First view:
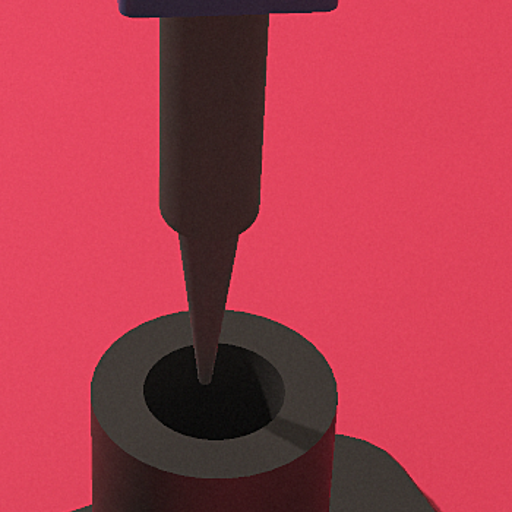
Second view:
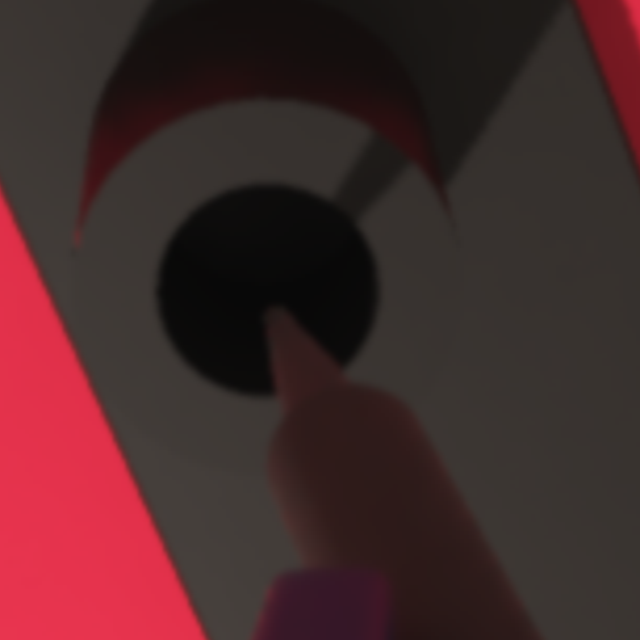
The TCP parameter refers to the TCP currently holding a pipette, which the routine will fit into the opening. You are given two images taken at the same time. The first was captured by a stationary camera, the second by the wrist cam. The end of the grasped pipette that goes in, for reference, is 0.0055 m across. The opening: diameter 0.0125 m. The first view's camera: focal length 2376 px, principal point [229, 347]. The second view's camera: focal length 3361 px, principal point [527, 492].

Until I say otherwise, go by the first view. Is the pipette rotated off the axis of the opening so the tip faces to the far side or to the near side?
far side

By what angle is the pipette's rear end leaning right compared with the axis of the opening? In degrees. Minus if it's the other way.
0.0

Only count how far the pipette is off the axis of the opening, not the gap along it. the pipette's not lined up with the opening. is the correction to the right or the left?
to the right

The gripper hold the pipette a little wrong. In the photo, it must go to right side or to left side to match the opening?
Right side
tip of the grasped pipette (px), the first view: [205, 379]
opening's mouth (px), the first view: [214, 390]
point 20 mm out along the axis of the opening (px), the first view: [219, 213]
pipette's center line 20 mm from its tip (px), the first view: [208, 223]
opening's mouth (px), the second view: [268, 291]
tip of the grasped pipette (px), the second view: [275, 316]
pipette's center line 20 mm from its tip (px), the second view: [339, 444]
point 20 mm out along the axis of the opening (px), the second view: [275, 414]
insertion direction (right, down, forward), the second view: [-0.09, -0.36, 0.93]
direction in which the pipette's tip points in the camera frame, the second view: [-0.23, -0.36, 0.90]
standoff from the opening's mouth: 1.7 mm
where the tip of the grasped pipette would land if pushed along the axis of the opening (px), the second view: [275, 306]
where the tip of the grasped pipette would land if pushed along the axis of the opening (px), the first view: [204, 393]
